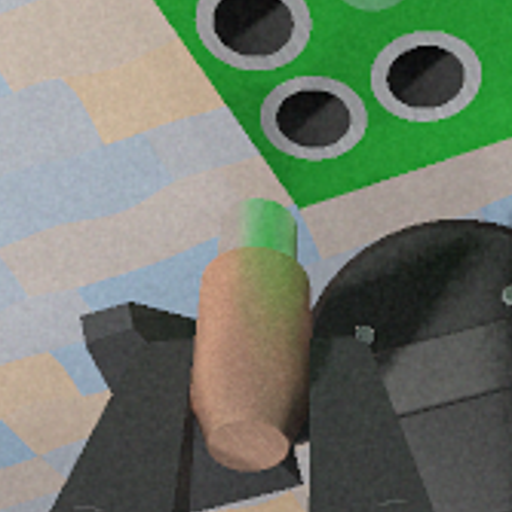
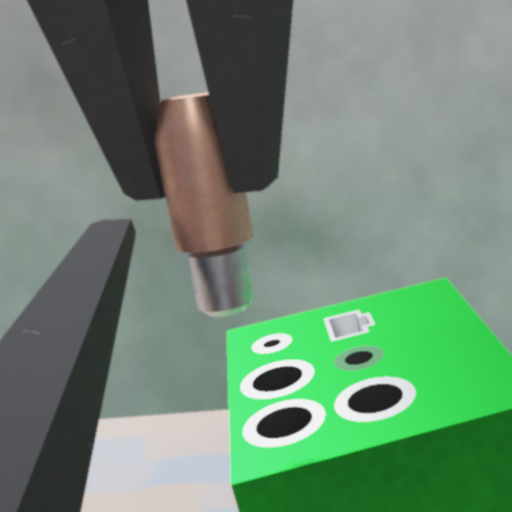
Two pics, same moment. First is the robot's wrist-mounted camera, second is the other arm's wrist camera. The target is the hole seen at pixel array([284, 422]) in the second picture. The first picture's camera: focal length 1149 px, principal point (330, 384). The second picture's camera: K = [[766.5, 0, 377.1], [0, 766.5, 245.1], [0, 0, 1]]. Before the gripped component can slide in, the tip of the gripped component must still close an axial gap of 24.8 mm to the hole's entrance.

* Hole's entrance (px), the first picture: (313, 119)
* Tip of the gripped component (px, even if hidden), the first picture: (258, 221)
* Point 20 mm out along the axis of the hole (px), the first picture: (309, 207)
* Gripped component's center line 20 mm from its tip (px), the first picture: (254, 318)
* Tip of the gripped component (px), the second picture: (227, 309)
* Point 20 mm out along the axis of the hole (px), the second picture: (261, 334)
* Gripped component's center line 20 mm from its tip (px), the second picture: (209, 211)
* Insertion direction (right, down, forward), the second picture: [0.18, 0.93, 0.32]
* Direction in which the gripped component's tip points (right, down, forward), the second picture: [0.12, 0.96, 0.25]
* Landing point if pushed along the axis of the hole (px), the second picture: (256, 417)
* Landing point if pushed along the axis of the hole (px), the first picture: (268, 109)
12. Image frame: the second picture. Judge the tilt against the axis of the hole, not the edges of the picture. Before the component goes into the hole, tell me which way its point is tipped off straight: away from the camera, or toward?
Toward
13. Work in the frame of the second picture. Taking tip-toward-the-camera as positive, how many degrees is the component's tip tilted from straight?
3.2 degrees
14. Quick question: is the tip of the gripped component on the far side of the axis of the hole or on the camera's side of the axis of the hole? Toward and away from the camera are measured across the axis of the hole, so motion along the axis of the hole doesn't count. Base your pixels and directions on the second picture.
Far side
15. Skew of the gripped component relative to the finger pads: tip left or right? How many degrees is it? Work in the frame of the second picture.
0.0°
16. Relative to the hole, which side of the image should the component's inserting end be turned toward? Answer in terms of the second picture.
Right
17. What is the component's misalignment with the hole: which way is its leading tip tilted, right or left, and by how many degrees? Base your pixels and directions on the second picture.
Left, 4.1 degrees
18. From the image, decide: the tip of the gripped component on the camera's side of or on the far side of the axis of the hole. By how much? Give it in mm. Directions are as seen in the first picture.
1 mm to the camera's side
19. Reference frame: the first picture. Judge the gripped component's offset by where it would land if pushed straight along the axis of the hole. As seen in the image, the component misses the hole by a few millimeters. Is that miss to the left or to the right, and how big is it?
To the left, 7 mm
